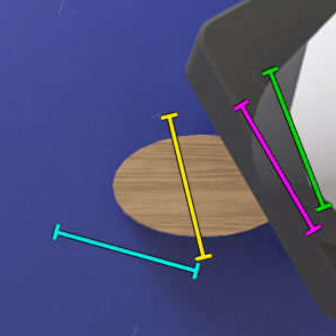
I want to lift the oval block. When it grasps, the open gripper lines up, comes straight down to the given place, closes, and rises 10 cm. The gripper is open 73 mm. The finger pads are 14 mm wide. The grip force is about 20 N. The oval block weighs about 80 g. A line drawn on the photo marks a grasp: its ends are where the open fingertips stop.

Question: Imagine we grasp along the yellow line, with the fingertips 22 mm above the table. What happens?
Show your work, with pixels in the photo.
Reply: Open fingertips: (169, 116) and (203, 257)
Way in: clear.
The fingers overlap it by 19 mm from their tips.
Width at the pads: 50 mm
Once gripped, the pads press on it about 5° from head-on.
Weight: about 80 g
Center of mass: (199, 187), 7 mm horizontally from the middle of where it's gripped
The pads can hold that.
Answer: It's held firmly, and lifts cleanly.
